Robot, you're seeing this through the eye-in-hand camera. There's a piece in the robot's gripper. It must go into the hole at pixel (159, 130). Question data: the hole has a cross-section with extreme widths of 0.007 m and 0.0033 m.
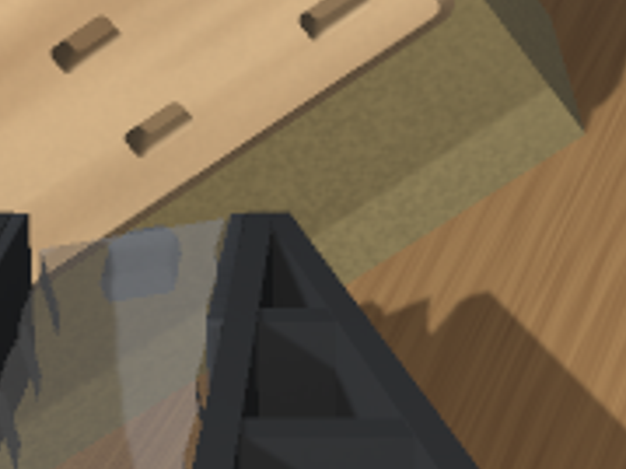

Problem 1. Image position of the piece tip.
[148, 234]

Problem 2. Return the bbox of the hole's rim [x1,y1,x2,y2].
[120, 98, 197, 161]

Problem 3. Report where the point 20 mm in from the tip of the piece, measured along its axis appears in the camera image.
[119, 362]

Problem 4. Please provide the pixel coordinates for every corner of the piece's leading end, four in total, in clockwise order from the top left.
[127, 230], [166, 224], [170, 238], [131, 244]

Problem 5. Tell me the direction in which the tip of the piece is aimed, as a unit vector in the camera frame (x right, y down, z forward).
[0.00, -0.37, 0.93]

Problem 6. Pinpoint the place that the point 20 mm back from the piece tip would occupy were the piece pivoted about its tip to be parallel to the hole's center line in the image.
[119, 362]

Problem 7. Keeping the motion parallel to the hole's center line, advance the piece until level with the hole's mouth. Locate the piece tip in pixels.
[161, 180]

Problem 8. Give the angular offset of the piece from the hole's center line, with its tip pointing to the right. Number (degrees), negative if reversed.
0

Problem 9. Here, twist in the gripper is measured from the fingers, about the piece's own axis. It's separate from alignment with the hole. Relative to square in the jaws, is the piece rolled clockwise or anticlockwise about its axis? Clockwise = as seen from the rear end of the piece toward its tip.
anticlockwise

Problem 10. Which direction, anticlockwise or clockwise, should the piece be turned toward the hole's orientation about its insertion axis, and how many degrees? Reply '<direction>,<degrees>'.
anticlockwise,25

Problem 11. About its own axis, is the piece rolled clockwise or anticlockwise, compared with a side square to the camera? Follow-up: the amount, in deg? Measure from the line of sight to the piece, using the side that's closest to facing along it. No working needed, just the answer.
25° anticlockwise

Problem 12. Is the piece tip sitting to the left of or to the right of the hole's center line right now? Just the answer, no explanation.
right

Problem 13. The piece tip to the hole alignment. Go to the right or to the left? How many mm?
1.4 mm left

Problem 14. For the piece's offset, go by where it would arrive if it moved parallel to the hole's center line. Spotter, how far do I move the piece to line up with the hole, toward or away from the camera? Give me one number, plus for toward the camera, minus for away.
+5.4 mm

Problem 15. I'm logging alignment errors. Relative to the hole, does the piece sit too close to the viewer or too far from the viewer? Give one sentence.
It sits too far from the viewer.

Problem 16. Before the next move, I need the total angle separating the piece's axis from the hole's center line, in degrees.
0
